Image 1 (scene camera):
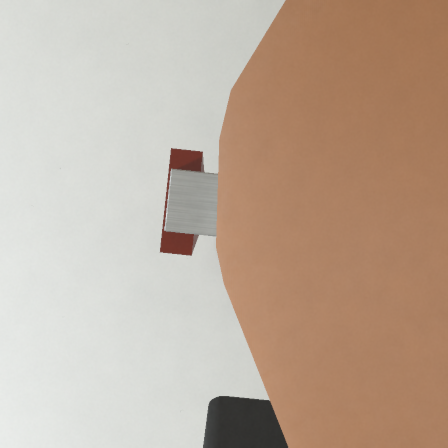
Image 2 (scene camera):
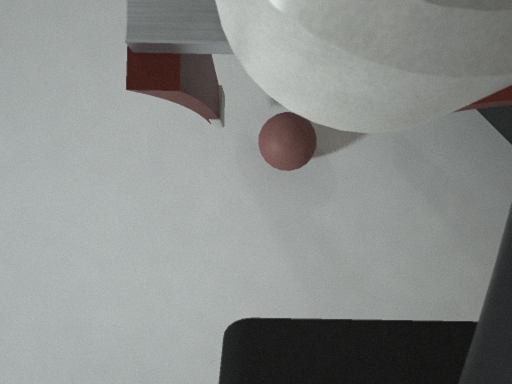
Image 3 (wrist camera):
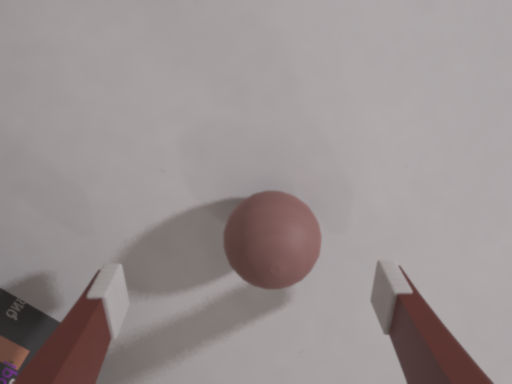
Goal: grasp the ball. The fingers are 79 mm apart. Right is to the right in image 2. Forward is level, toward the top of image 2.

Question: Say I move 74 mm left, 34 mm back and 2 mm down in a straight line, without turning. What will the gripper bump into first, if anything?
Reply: The ball
